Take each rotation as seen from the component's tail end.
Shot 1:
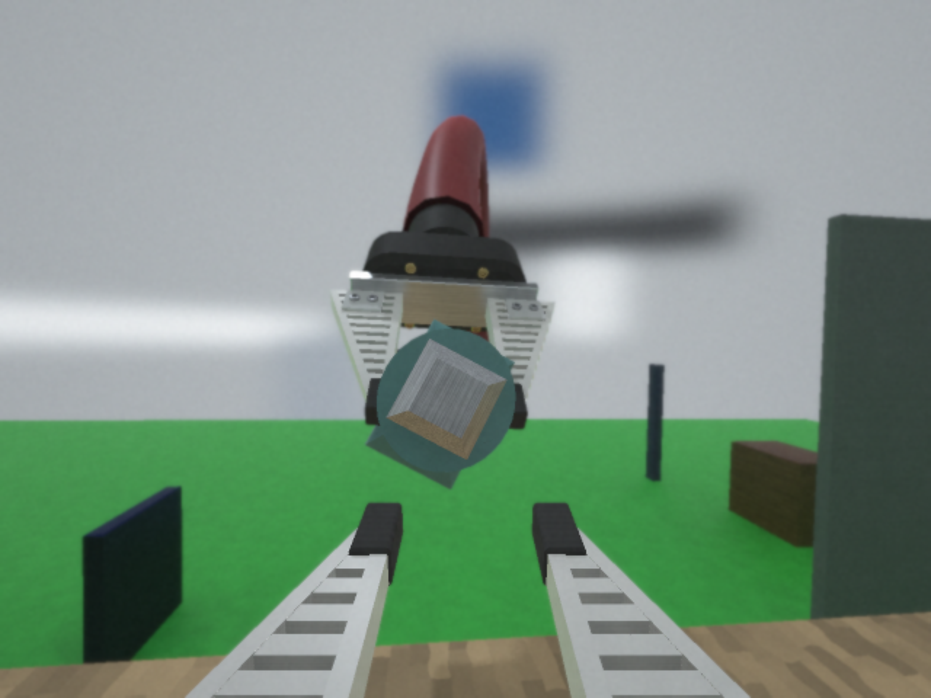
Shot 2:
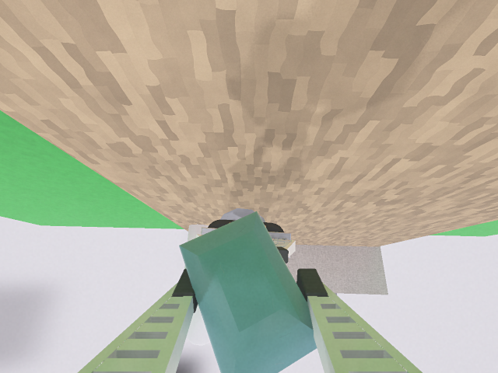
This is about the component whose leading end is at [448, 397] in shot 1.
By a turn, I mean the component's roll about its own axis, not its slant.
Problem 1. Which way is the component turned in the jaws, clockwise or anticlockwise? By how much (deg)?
26° anticlockwise
